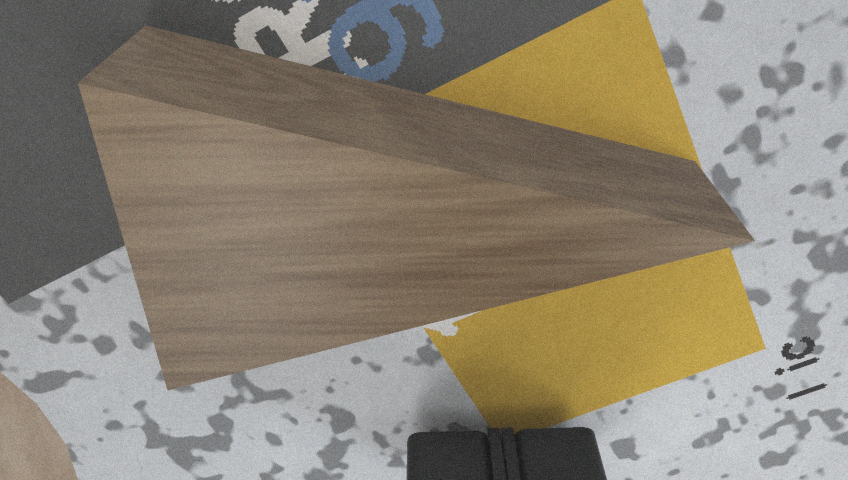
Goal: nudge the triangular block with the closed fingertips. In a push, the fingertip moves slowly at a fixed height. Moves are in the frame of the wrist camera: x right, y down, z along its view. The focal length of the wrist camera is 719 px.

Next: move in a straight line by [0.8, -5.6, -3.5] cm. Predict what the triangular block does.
It slides, and turns counterclockwise by about 45° (seen from above).

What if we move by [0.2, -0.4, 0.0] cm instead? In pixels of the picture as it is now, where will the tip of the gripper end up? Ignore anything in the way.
[511, 432]
